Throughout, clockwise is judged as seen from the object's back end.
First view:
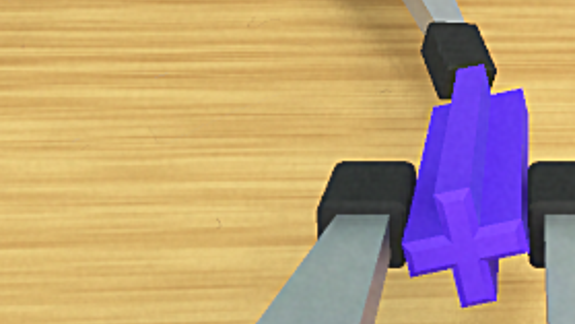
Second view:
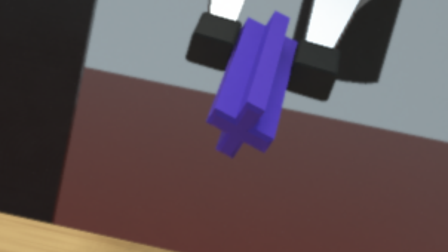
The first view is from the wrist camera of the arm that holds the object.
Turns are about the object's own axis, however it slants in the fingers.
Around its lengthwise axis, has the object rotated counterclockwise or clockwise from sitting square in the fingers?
Counterclockwise
